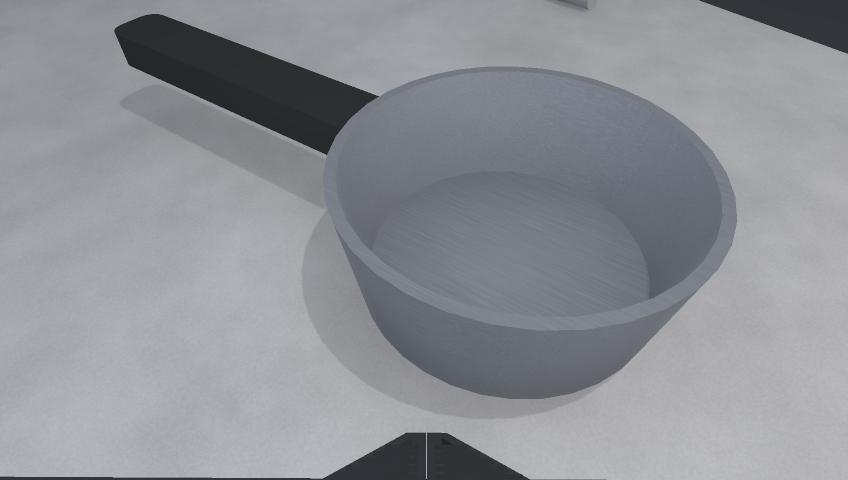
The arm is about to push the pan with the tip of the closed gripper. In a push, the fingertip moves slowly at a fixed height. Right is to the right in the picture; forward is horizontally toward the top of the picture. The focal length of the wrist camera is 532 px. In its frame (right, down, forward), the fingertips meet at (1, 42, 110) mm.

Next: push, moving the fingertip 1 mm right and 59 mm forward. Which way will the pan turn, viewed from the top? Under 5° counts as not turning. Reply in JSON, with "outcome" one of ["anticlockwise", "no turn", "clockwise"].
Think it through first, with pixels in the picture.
The push goes from (426, 442) to (429, 236).
In the picture, it goes mostly up.
The center of mass is at (478, 215). Projected to the push's height, it's at (480, 188).
The push's line passes left of the center of mass.
Pushing up, left of the center of mass, turns it clockwise.
Answer: {"outcome": "clockwise"}

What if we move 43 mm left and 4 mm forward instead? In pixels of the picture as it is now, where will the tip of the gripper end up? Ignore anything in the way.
(225, 424)
